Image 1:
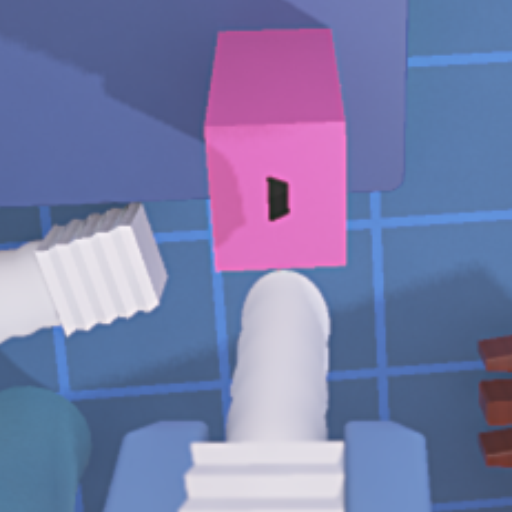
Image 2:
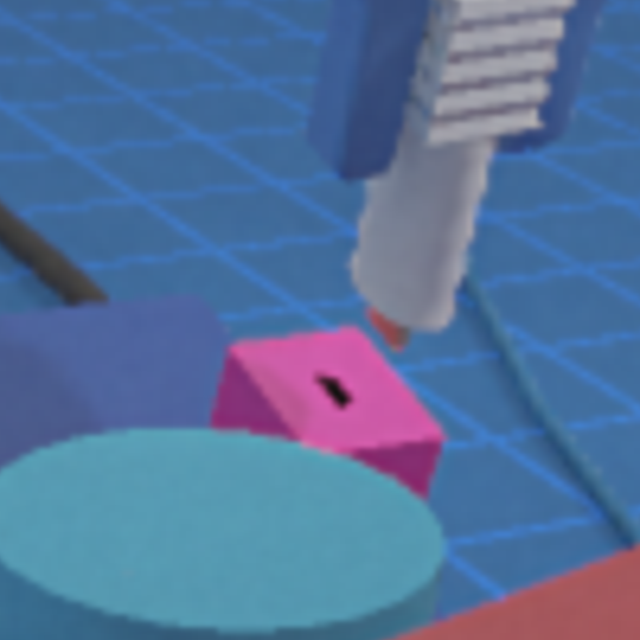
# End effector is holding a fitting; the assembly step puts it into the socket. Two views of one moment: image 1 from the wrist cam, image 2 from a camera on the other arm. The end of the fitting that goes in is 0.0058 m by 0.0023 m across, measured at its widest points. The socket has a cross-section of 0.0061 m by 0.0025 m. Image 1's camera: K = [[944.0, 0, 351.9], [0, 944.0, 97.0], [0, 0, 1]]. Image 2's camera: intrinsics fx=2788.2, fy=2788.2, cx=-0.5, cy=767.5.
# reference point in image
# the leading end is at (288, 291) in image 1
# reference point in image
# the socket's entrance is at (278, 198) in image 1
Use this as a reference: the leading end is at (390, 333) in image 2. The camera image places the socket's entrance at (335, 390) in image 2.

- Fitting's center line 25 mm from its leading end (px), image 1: (272, 486)
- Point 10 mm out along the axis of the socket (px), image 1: (278, 249)
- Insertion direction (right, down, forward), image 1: [-0.07, -0.42, 0.90]
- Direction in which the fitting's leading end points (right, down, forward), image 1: [-0.01, -0.45, 0.89]
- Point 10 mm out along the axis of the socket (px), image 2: (358, 307)
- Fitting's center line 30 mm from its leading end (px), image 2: (455, 62)
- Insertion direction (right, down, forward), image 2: [-0.14, 0.72, 0.68]
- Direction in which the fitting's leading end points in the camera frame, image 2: [-0.09, 0.69, 0.72]
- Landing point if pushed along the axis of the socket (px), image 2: (366, 419)
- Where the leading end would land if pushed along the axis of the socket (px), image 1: (287, 236)

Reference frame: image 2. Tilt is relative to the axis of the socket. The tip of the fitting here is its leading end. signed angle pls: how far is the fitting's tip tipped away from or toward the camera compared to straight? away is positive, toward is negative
+3.6°

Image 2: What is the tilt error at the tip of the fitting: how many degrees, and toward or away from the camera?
3.6° away from the camera

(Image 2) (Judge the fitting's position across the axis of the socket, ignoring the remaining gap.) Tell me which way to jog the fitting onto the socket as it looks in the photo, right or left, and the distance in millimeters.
Left, 3.7 millimeters

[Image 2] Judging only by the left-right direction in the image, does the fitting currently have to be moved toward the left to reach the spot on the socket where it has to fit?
Yes

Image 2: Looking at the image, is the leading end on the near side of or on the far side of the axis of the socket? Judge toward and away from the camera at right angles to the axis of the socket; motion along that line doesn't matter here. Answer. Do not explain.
Near side

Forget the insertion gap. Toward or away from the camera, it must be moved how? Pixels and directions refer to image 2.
Away from the camera

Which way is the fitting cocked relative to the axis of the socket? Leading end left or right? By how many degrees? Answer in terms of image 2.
Right, 2.0 degrees

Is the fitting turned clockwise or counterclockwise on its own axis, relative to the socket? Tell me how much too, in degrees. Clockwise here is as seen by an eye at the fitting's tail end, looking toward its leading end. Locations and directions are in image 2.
Clockwise, 0.1 degrees

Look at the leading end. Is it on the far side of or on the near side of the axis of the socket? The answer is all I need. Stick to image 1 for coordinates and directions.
Far side
